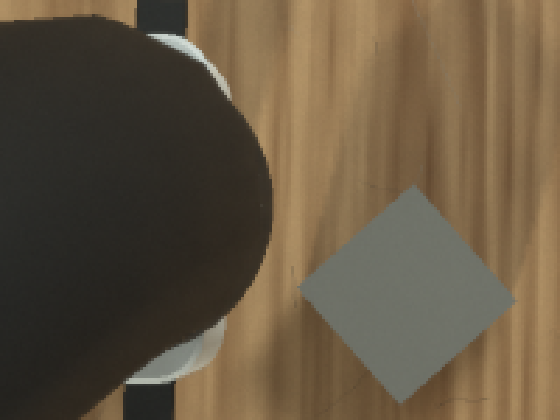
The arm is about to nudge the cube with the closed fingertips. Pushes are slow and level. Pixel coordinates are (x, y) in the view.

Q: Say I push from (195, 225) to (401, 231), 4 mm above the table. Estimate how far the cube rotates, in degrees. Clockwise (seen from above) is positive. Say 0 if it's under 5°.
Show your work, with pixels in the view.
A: In the view, it goes mostly right.
The center of mass is at (407, 293).
The push's line passes above the center of mass.
Pushing right, above the center of mass, turns it clockwise.
Answer: 23
